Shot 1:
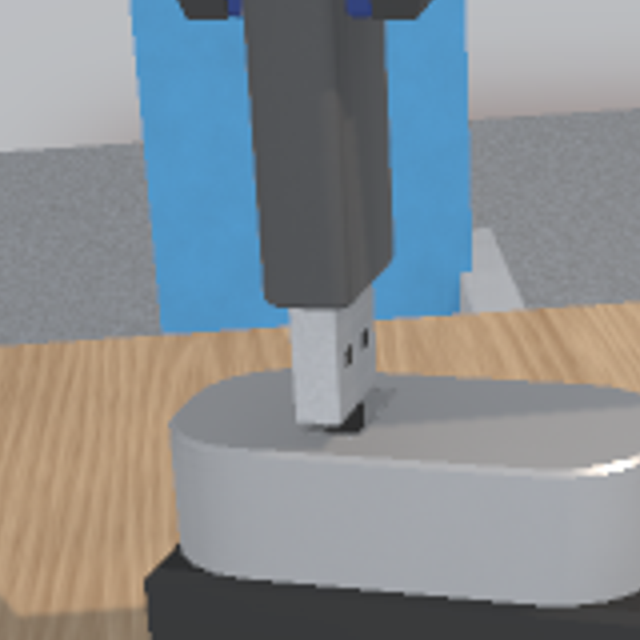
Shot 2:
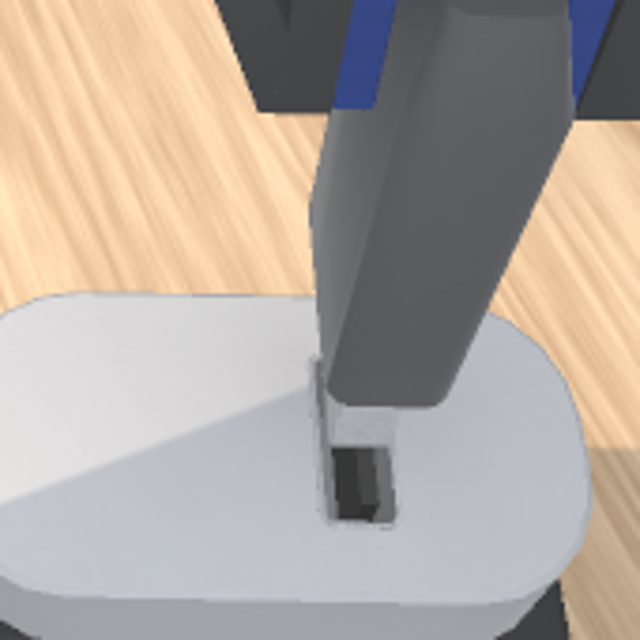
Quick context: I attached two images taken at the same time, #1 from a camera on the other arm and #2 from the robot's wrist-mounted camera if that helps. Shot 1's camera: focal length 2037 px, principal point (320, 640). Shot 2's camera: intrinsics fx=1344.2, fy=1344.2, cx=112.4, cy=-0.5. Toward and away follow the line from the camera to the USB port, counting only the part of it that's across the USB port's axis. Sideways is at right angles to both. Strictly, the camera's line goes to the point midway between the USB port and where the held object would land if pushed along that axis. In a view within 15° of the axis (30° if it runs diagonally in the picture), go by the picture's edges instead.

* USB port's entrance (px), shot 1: (350, 410)
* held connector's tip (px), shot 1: (337, 402)
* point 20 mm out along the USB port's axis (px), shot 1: (339, 211)
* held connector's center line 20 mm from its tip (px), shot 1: (326, 198)
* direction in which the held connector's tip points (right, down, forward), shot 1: [0.06, 0.88, 0.46]
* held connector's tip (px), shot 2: (351, 371)
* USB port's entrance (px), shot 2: (353, 437)
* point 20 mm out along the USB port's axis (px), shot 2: (399, 319)
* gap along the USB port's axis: 2.4 mm
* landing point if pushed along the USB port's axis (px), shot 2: (346, 384)
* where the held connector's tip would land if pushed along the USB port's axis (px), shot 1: (338, 426)
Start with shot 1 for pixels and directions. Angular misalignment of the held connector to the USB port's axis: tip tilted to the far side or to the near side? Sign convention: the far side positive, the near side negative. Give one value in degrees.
1
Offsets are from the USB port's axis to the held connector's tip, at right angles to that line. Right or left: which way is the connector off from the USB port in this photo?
It's off to the left.
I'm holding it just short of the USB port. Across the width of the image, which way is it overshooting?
To the left.
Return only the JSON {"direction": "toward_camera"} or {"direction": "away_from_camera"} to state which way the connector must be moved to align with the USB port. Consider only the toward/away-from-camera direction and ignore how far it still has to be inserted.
{"direction": "away_from_camera"}
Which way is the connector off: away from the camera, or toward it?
toward
